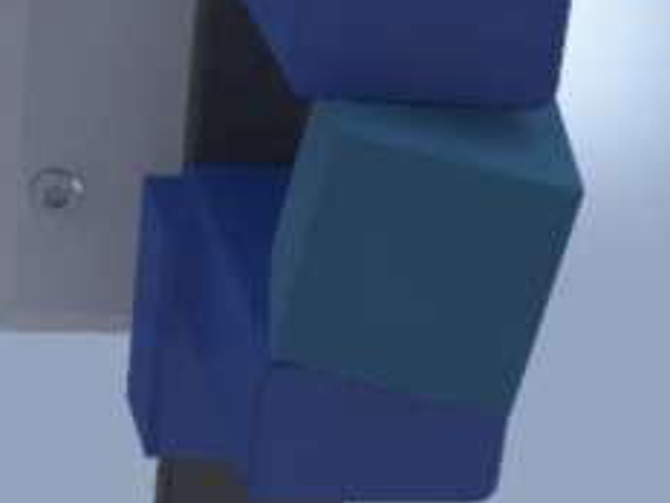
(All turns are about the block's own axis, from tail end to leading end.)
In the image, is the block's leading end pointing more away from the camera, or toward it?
Toward

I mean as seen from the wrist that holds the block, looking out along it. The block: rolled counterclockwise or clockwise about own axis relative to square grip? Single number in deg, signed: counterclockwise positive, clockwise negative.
9
